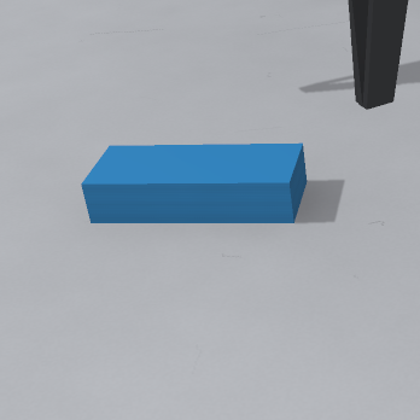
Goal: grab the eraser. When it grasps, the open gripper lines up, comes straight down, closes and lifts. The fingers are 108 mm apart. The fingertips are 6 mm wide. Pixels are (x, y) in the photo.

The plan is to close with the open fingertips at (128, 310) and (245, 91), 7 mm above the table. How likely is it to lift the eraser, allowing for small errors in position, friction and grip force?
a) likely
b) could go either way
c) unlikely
a
